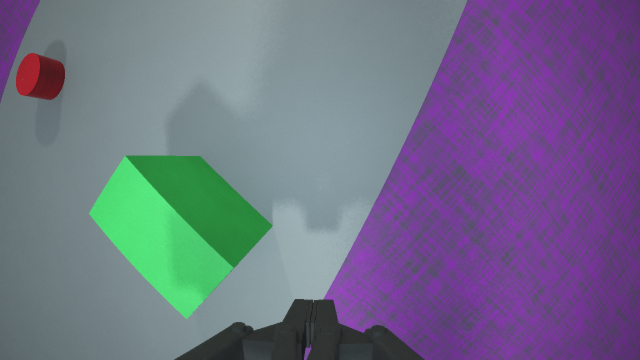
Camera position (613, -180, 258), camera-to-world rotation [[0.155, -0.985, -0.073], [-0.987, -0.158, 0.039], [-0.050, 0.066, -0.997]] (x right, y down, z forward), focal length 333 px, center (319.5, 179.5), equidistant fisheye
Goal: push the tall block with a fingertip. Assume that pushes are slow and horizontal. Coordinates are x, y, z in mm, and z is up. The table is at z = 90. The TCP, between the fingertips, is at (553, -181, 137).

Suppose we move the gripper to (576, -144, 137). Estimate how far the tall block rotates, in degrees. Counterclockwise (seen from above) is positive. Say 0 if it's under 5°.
11

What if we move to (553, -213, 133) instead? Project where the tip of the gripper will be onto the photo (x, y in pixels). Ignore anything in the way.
(391, 316)

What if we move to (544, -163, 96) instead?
(283, 284)

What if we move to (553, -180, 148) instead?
(307, 322)
